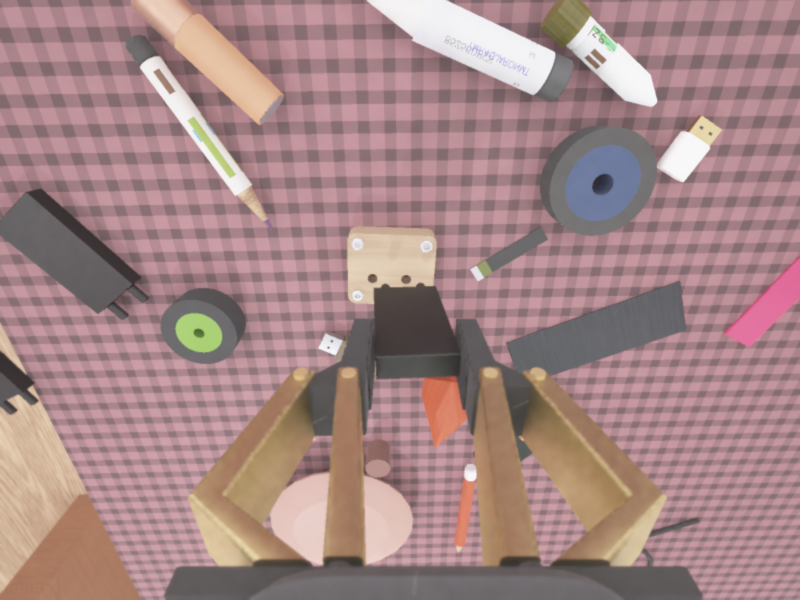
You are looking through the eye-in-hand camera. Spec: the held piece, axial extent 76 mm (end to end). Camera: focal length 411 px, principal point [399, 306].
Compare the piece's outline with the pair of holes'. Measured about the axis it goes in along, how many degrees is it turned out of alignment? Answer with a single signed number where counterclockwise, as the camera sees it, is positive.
+2.3 degrees

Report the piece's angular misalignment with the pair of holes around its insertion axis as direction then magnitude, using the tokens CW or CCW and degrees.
CCW 2.3

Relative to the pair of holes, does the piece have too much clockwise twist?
No.

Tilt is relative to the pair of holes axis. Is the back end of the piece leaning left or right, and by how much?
Right, 3.1°

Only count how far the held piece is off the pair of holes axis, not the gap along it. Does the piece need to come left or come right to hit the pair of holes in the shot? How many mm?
Left, 7.3 mm

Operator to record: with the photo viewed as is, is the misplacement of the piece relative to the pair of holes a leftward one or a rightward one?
Rightward
